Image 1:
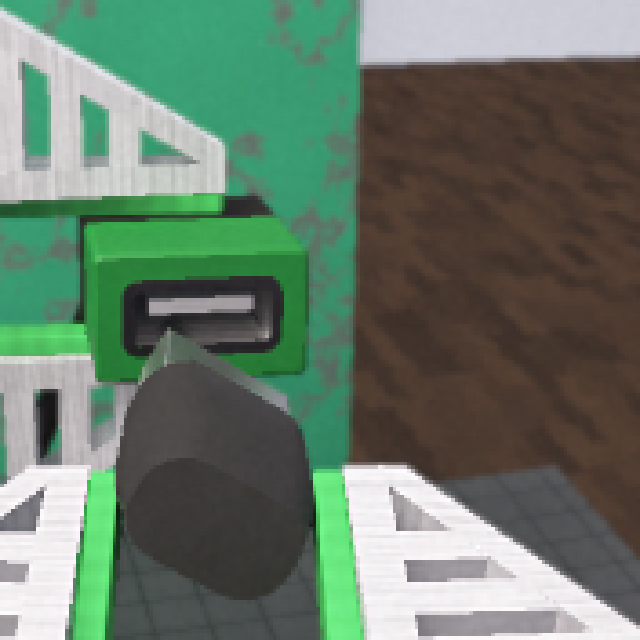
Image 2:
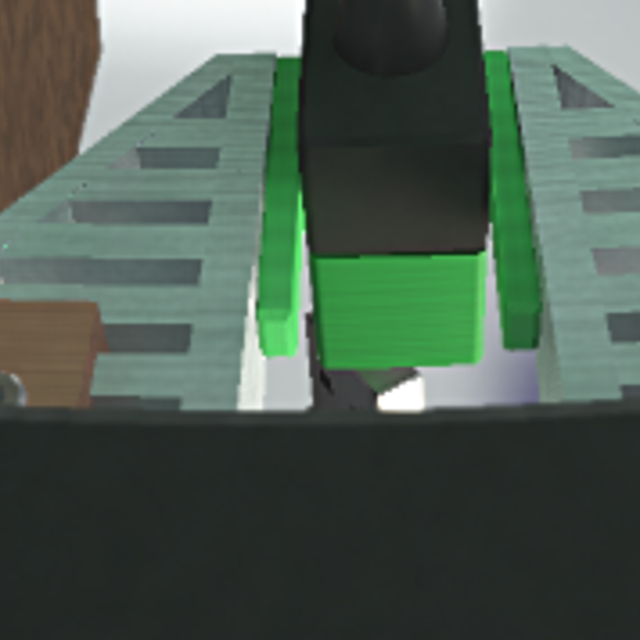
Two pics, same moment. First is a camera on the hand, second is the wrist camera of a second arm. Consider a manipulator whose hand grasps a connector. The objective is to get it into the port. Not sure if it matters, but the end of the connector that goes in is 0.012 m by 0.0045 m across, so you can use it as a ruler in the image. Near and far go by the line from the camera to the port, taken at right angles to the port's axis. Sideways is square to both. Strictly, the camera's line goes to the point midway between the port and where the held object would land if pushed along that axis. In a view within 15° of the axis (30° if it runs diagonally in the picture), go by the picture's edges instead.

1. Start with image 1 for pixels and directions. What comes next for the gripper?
Swing the connector's rear end 7.8 degrees right and 3.6 degrees away from the camera, pivoting on its leading end. Turn it 31.4 degrees counterclockwise, as seen from its rear end. Move the connector 1.5 mm right and 2.8 mm toward the camera. Then push it straight in.
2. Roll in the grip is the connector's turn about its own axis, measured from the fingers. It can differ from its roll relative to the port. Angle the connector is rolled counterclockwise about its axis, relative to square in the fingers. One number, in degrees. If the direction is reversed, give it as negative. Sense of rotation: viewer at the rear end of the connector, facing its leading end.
-31.4
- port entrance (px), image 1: (202, 317)
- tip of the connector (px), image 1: (215, 383)
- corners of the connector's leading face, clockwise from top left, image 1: (167, 326), (289, 396), (261, 438), (140, 370)
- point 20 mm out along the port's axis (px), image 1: (239, 391)
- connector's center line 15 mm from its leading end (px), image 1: (215, 450)
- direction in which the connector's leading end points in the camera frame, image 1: [-0.01, -0.28, 0.96]
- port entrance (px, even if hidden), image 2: (397, 270)
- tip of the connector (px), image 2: (361, 343)
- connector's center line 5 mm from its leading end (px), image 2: (363, 384)
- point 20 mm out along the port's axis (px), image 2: (401, 412)
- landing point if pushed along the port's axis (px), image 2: (357, 273)
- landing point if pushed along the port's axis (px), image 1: (200, 350)
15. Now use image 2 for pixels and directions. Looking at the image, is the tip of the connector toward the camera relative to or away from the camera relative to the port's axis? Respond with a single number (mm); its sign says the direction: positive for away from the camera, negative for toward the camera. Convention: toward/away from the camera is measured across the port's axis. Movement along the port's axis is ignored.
-0.2
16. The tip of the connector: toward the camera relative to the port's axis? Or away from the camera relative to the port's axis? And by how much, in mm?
toward, 0.2 mm
